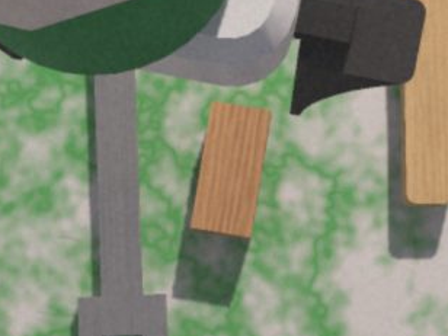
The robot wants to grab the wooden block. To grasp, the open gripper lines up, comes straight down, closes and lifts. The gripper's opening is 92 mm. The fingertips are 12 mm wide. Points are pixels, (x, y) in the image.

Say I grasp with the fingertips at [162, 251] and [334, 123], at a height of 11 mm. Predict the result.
It's held firmly, and lifts cleanly.
